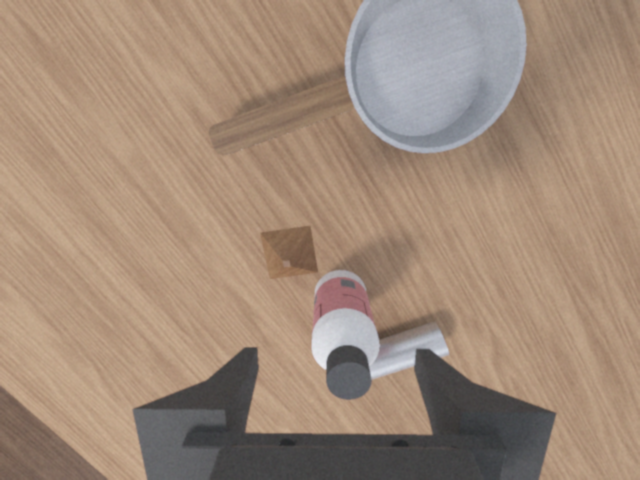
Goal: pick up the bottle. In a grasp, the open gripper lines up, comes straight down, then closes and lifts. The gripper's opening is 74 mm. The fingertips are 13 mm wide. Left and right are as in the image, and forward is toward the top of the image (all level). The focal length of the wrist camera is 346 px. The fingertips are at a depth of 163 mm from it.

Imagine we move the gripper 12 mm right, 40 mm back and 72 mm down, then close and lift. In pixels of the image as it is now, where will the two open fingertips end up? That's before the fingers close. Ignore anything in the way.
(297, 341) and (402, 341)

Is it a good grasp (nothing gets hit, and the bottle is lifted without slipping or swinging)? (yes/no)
yes
